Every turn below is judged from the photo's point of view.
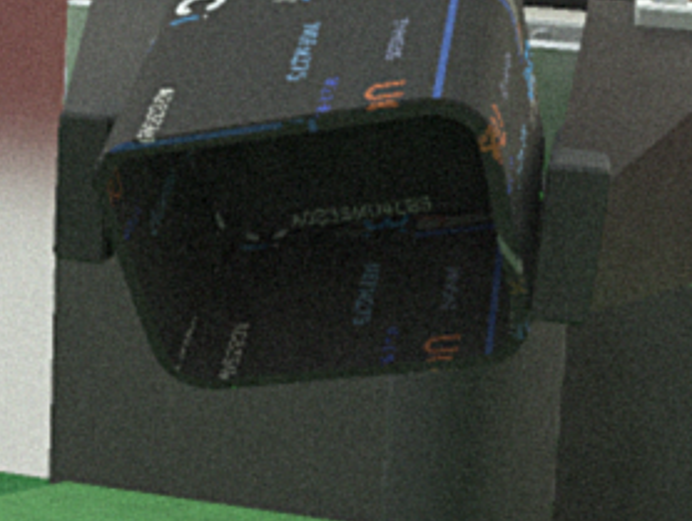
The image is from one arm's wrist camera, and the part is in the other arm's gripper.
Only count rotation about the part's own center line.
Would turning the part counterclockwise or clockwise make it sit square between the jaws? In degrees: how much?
14° clockwise
